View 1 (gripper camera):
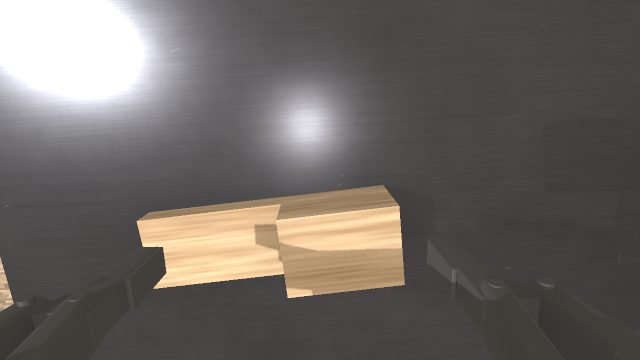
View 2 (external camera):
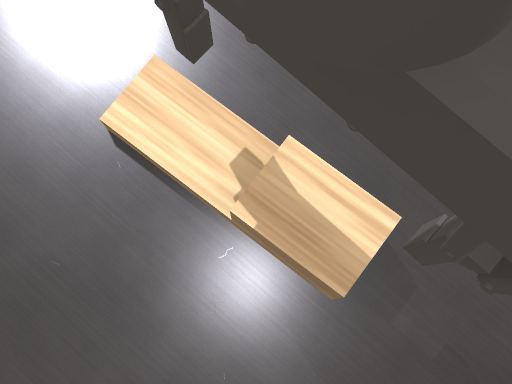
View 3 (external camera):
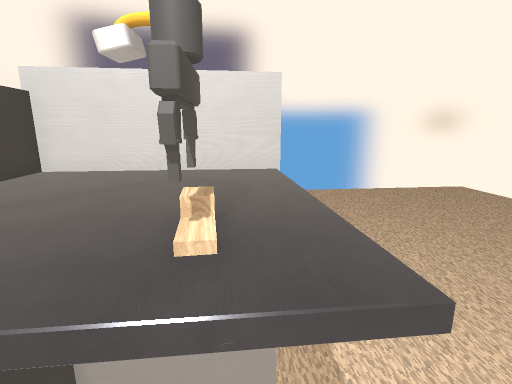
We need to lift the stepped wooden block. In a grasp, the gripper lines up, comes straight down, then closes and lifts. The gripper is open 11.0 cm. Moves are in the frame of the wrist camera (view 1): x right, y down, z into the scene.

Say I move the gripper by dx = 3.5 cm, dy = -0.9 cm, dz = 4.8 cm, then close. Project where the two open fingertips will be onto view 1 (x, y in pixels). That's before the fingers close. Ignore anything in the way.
(266, 223) and (464, 217)

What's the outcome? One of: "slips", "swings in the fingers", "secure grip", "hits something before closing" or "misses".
secure grip
